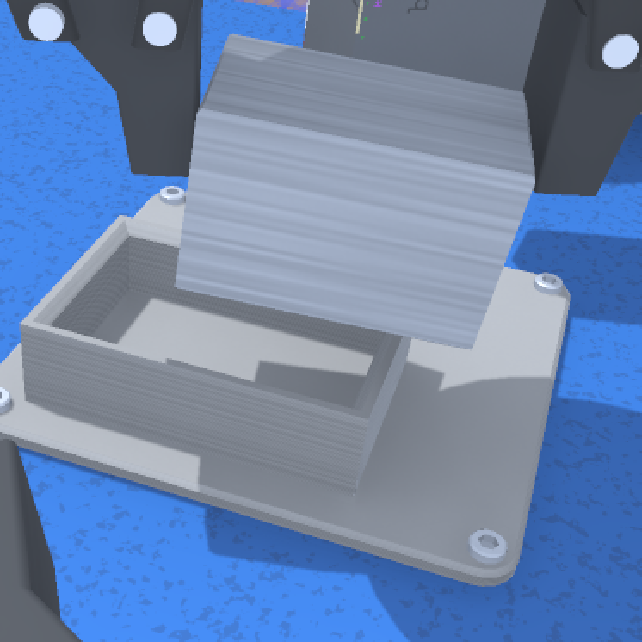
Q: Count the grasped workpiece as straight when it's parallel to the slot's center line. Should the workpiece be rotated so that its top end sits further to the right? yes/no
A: no

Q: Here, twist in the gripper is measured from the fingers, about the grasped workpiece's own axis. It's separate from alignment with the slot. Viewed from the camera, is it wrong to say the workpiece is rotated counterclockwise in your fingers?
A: Yes

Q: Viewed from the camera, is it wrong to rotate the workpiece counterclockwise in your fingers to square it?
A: No

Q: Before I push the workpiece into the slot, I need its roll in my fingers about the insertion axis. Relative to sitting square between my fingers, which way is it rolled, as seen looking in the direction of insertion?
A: Clockwise

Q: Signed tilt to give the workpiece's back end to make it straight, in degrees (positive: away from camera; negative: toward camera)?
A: +3°

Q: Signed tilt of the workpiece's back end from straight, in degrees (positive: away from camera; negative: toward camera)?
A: -3°

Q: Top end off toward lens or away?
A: toward

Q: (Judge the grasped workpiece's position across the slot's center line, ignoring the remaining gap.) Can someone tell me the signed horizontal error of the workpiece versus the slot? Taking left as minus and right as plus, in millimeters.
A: +16.7 mm

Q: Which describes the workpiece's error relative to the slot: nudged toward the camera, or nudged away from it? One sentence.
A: It's nudged toward the camera.

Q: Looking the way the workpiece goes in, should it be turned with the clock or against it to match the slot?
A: With it

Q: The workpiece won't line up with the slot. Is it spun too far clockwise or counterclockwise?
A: It's spun 11° too far counterclockwise.
